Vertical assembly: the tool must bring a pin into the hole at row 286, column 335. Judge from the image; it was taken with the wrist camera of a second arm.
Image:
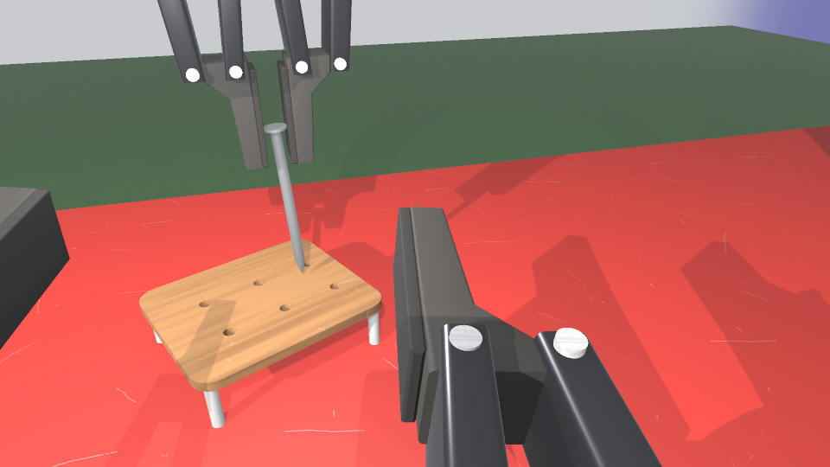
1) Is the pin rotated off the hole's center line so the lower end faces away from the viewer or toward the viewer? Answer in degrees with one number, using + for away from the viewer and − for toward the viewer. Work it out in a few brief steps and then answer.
Lower end at [302, 272]
50 mm back along its center line: [283, 175]
If it were straight, that would be at [290, 174]
The difference has a component of 0.0 px toward the viewer
At about 0.87 px/mm, that's 0.0 / 0.87 = 0.0 mm
Its upper end leans asin(0.0 / 50) = 0° that way
Answer: 0
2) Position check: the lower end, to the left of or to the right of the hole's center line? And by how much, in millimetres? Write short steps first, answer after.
Lower end at [302, 272], hole at [335, 286]
Gap along the axis ≈ 2.6 mm
Pushed straight in, it lands at [302, 277]
Its miss has a component of 31.5 px to the left
Scale that way ≈ 2.16 px/mm
Offset = 31.5 / 2.16 = 14.6 mm
Answer: 14.6 mm left
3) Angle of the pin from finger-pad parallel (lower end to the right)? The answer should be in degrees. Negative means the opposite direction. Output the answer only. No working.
3
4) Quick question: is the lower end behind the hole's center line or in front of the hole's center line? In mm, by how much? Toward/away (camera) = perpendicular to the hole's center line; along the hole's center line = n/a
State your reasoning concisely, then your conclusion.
Lower end at [302, 272], hole at [335, 286]
Gap along the axis ≈ 2.6 mm
Pushed straight in, it lands at [302, 277]
Its miss has a component of 12.9 px away from the viewer
Scale that way ≈ 1.16 px/mm
Offset = 12.9 / 1.16 = 11.1 mm
Answer: 11.1 mm behind
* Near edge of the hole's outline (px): [336, 289]
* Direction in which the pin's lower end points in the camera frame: [0.06, 0.87, 0.48]
